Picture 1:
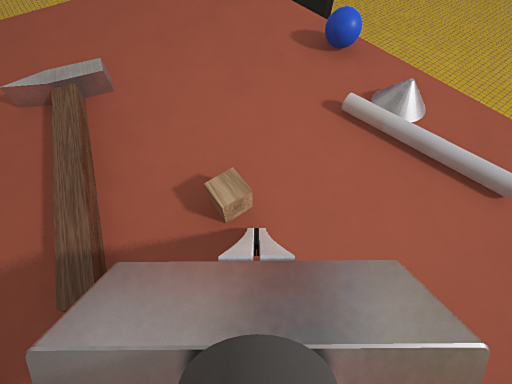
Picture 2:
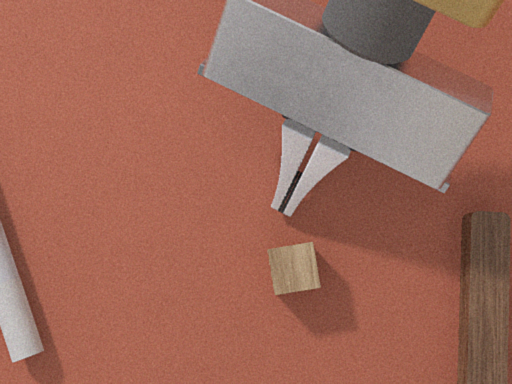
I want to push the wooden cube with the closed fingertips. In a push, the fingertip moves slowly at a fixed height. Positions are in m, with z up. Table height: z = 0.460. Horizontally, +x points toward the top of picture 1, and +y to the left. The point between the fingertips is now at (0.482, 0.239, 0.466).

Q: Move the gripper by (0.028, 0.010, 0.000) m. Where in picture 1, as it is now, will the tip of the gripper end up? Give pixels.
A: (242, 196)

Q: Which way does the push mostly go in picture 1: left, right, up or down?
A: up

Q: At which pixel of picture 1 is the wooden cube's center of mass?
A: (229, 195)

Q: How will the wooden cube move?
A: It slides, and turns counterclockwise by about 30° (seen from above).

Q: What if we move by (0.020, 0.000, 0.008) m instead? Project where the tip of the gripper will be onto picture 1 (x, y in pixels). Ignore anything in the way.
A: (257, 199)

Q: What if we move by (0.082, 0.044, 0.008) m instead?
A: (201, 133)

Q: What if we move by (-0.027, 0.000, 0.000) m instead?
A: (257, 274)
